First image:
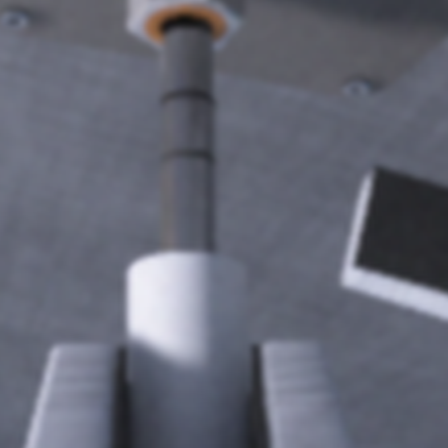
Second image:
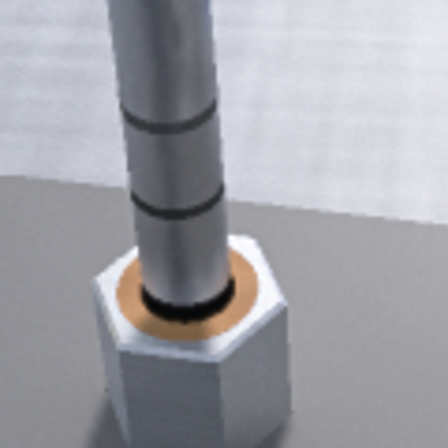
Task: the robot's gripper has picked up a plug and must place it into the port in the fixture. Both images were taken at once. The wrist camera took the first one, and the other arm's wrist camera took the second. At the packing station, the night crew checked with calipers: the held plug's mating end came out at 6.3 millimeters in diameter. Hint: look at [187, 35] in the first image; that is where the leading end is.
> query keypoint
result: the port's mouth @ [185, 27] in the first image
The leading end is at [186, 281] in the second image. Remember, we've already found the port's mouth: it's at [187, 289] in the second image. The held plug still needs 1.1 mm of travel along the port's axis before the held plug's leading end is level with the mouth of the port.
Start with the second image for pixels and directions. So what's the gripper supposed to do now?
It's lined up and straight, so slide it straight in.
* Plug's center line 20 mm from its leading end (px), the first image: [187, 188]
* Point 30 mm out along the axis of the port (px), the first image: [184, 263]
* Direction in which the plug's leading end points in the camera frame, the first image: [-0.04, -0.95, 0.31]
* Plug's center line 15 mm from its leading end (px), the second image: [170, 119]
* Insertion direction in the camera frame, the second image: [0.03, 0.65, 0.76]
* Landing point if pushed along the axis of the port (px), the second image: [188, 291]
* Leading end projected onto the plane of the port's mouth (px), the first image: [188, 27]
